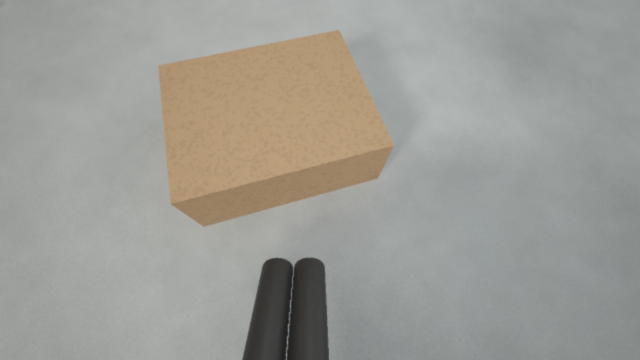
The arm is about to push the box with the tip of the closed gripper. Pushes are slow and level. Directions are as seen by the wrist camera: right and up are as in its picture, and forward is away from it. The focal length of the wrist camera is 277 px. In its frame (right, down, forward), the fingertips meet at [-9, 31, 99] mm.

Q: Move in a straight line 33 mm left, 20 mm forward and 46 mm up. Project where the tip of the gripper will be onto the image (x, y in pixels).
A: [220, 145]

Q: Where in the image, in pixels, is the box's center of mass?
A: [273, 125]

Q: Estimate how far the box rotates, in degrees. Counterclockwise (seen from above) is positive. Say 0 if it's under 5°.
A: -30
